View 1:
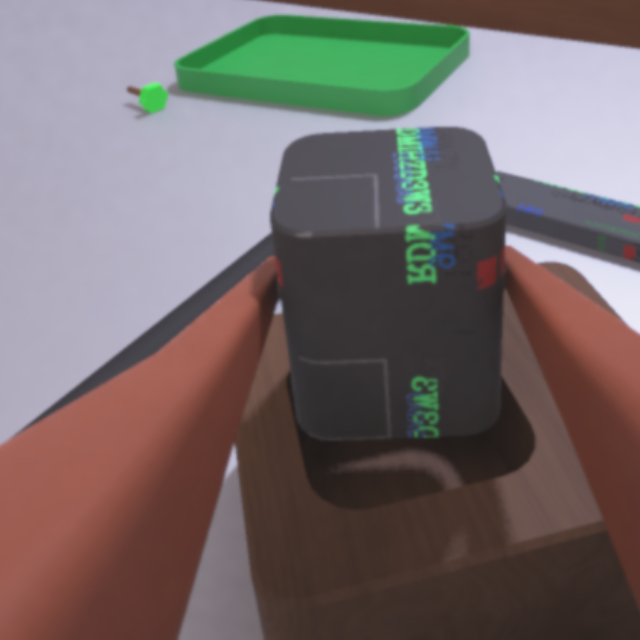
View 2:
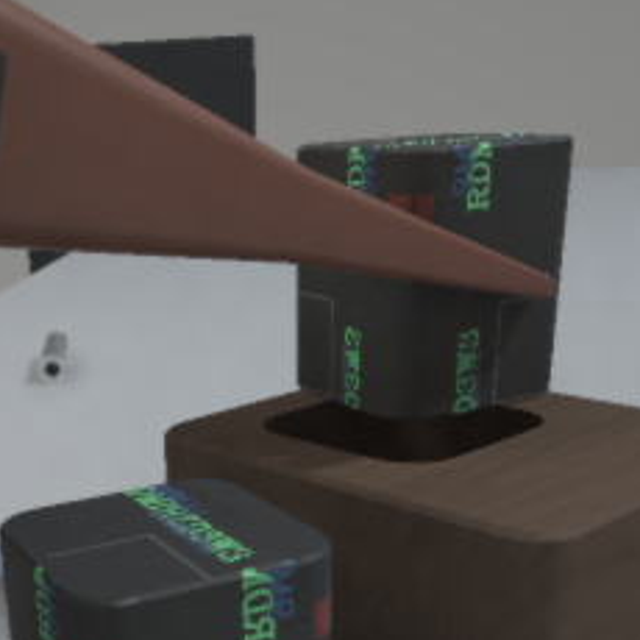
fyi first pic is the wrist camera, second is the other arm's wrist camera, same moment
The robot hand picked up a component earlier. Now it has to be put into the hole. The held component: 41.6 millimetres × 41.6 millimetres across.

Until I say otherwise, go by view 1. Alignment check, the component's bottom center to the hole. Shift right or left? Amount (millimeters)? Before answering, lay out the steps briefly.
Bottom at (395, 367), hole at (403, 404)
Gap along the axis ≈ 5.8 mm
Pushed straight in, it lands at (396, 387)
Its miss has a component of 6.1 px left
Scale that way ≈ 4.55 px/mm
Offset = 6.1 / 4.55 = 1.3 mm
Answer: right, 1.3 mm

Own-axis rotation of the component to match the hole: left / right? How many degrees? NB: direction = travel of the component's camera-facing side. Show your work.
Across its bottom, its midline runs from (304, 371) to (487, 364)
Matched to the hole, that would run from (305, 386) to (481, 349)
So it's rolled about 14° left
Answer: right, 14 deg

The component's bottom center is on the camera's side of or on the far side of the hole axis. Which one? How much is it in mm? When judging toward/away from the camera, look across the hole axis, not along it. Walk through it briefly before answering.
View 1: bottom at (395, 367), hole at (403, 404)
View 2: bottom at (419, 389), hole at (401, 421)
Let g be the gap along the axis, d the offset away from view 1's camera, and s the offset to the right in view 1
s ≈ -1.3 mm
In view 1 it looks 7.9 mm out along the axis: 0.72 g + 0.7 d = 7.9
In view 2 it looks 3.4 mm across the axis (right is positive): 0.8 d + 0.6 s = 3.4
Solving: g = 5.9 mm, d = 5.2 mm
Answer: far side, 5.2 mm

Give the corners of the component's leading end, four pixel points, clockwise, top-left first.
(310, 315), (475, 307), (501, 434), (297, 441)

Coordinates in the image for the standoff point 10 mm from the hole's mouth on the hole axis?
(401, 369)

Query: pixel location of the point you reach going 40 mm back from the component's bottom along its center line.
(387, 210)

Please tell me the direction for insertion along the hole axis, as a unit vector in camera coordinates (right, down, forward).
[0.07, 0.88, 0.47]

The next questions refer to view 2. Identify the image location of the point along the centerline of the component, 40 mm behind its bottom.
(428, 186)

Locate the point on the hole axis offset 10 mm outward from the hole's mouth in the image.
(403, 374)

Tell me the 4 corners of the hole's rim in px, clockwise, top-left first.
(241, 425), (386, 383), (565, 417), (420, 470)

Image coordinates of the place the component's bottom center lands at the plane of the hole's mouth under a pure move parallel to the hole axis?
(417, 416)

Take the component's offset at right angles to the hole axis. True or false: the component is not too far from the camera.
False

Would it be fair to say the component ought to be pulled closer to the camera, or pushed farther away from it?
pulled

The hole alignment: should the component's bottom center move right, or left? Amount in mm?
left, 3.4 mm

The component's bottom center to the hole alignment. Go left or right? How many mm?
left, 3.4 mm
